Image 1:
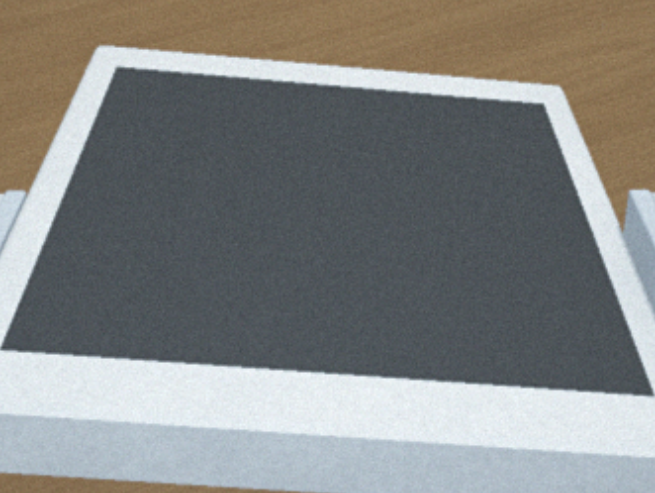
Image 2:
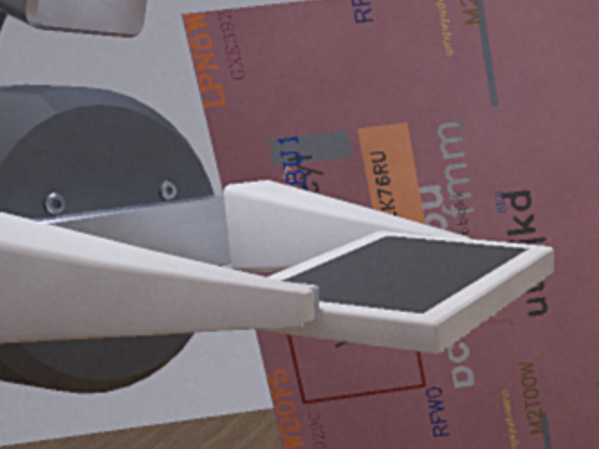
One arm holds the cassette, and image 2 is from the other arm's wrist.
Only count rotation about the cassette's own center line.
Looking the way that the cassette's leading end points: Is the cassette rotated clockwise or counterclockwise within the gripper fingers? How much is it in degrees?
Clockwise, 6°

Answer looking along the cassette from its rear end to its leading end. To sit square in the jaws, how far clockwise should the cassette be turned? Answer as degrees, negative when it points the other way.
-6
